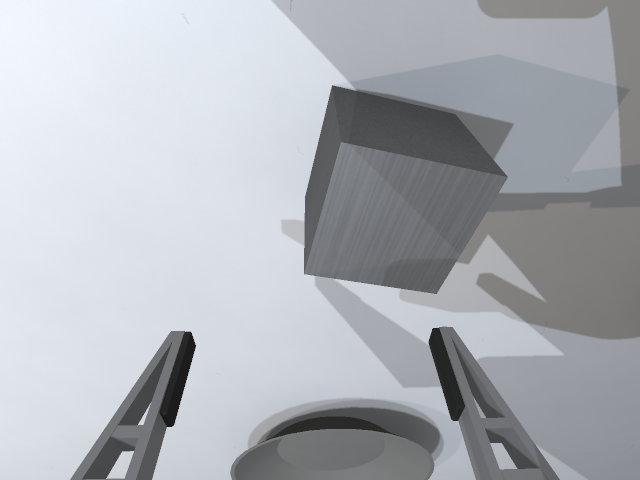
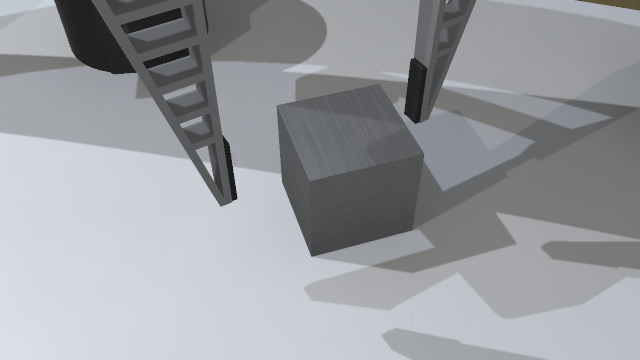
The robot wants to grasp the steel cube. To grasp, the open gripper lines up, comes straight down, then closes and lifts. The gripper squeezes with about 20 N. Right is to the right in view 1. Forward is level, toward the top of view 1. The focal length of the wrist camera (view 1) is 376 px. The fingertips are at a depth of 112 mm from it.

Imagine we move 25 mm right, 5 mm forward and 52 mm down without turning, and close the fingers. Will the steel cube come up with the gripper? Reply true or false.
true

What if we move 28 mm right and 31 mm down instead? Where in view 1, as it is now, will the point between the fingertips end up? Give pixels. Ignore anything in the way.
[389, 263]

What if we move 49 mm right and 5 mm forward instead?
[481, 322]

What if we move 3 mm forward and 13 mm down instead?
[312, 295]

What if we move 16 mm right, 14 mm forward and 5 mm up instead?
[371, 318]

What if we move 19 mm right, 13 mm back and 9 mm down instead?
[369, 337]

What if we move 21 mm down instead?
[312, 286]

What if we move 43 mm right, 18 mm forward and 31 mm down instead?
[440, 222]
